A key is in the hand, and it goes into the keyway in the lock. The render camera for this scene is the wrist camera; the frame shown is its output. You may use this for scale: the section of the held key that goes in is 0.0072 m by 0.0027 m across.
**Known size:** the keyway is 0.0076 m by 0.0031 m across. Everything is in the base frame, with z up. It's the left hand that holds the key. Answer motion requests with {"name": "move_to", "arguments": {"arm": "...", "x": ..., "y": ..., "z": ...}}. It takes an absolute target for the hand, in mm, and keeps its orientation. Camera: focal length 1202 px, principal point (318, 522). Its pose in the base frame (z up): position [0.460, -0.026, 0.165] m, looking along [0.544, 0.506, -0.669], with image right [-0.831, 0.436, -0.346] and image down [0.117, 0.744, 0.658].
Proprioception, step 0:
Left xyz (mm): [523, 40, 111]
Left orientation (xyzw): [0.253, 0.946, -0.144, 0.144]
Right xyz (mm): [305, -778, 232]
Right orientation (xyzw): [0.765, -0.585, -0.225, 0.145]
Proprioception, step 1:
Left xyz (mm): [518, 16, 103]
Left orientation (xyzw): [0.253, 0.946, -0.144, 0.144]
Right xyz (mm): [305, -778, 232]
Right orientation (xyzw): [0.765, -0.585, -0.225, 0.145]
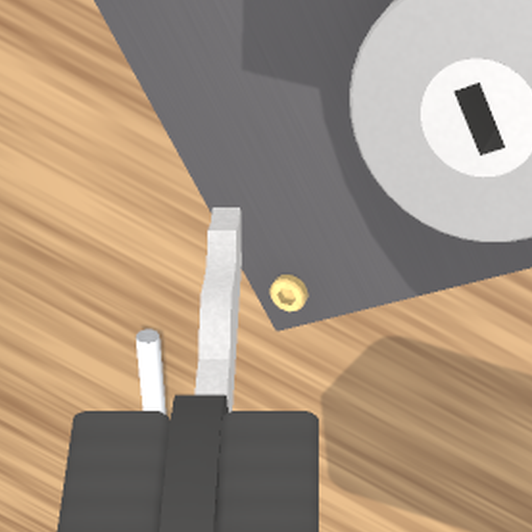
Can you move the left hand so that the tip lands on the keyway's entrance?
{"name": "move_to", "arguments": {"arm": "left", "x": 501, "y": 23, "z": 77}}
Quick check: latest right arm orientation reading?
[0.765, -0.585, -0.225, 0.145]
